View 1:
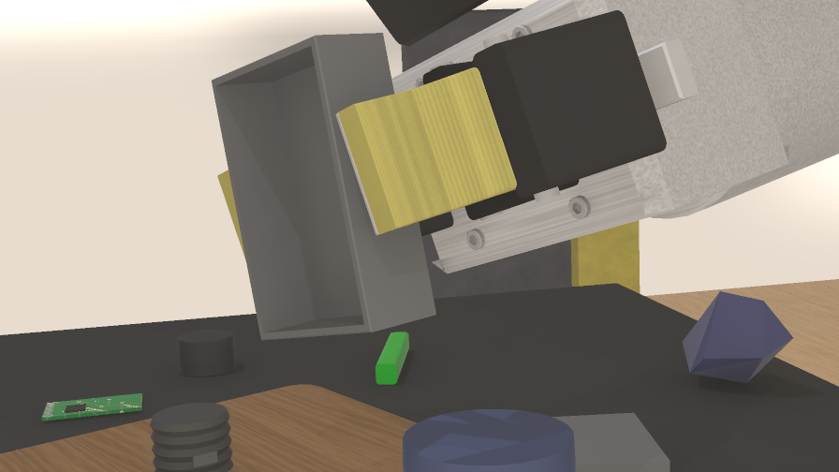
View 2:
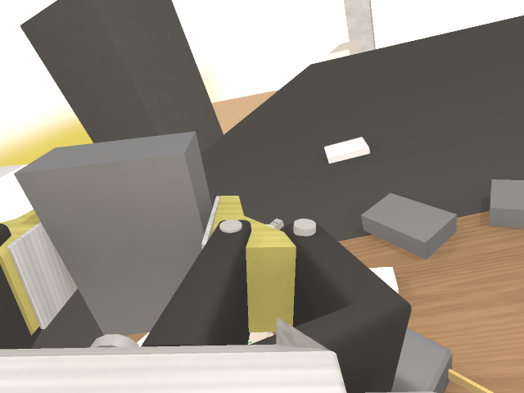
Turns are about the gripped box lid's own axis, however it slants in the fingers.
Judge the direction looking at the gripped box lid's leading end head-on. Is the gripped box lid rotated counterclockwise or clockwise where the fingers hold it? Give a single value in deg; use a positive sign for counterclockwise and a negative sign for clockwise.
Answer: -6
